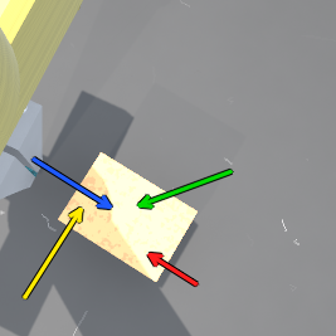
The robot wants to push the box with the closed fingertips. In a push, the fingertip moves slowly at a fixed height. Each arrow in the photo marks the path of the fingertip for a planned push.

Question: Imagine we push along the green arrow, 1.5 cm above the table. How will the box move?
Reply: It slides along with almost no turn.
